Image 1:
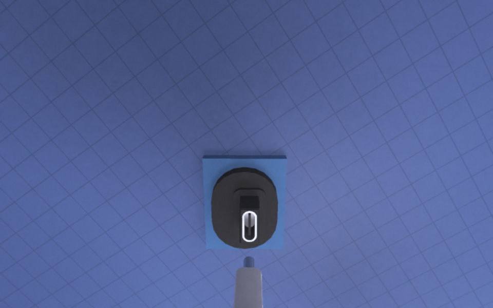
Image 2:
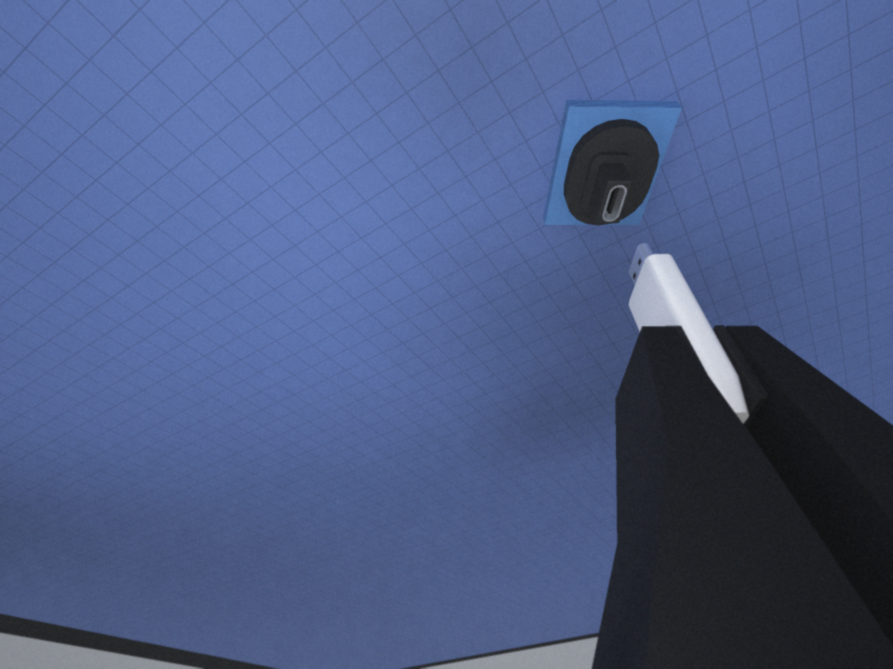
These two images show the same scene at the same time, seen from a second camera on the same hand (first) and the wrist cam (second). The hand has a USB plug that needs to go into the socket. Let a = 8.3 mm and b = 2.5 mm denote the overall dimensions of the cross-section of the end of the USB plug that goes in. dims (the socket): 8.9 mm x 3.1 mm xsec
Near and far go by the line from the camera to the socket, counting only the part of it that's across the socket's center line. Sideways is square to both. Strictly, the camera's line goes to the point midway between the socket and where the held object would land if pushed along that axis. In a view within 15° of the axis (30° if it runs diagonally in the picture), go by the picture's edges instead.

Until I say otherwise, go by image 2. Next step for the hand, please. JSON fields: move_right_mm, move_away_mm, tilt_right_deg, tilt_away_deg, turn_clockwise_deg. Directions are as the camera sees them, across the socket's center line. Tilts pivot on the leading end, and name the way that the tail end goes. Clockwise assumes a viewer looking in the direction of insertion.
{"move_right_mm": -0.1, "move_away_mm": -0.2, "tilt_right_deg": -2, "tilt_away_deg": 1, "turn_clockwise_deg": 0}
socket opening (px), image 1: (249, 226)
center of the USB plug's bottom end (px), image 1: (249, 270)
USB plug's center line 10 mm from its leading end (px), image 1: (248, 303)
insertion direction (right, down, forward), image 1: [0.01, -0.33, 0.94]
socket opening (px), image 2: (614, 203)
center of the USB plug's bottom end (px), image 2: (638, 258)
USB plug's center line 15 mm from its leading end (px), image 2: (662, 308)
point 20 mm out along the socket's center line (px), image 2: (638, 260)
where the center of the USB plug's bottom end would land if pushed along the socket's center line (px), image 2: (614, 204)
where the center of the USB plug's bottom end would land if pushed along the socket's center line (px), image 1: (248, 226)
